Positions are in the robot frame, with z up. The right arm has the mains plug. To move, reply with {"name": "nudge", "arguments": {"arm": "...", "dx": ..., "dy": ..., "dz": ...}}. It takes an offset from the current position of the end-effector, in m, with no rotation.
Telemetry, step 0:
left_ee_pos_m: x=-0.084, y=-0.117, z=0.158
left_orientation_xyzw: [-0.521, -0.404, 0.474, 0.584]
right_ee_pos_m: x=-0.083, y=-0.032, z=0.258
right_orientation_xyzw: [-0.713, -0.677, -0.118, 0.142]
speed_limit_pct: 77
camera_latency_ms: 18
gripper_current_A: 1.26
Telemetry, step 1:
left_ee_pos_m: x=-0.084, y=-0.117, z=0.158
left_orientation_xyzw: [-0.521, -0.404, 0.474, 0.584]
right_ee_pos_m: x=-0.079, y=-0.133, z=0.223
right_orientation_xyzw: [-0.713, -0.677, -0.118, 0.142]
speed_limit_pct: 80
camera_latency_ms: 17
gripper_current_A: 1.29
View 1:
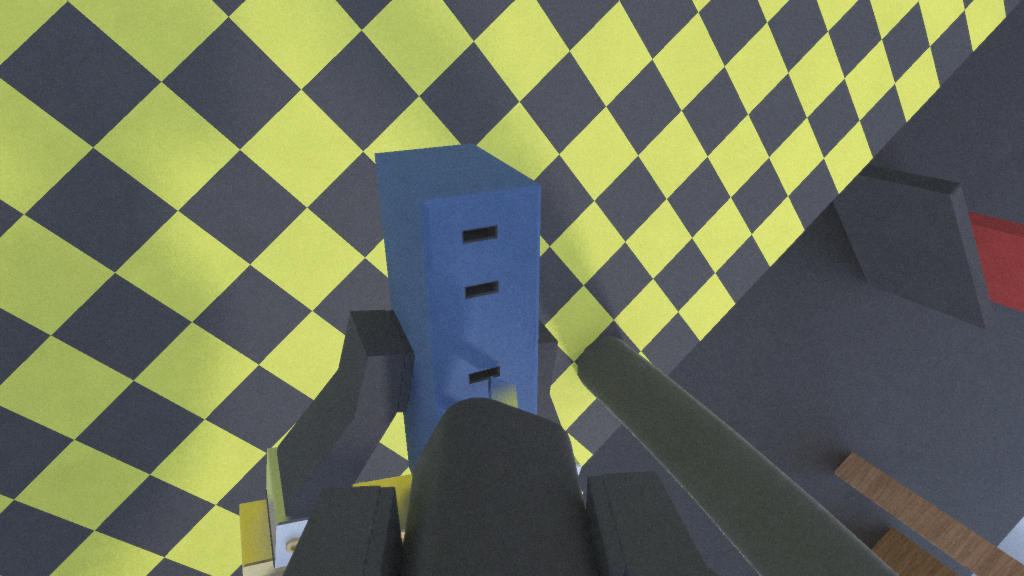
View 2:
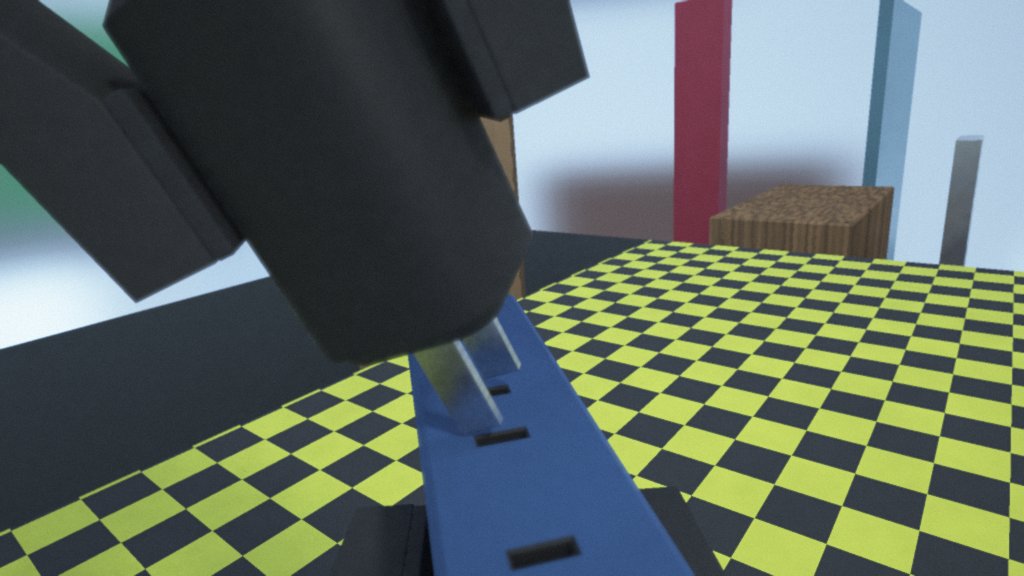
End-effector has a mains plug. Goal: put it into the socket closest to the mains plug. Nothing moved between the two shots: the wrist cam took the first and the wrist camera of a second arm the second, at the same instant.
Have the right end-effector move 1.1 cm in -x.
{"name": "nudge", "arguments": {"arm": "right", "dx": -0.011, "dy": 0.000, "dz": 0.000}}
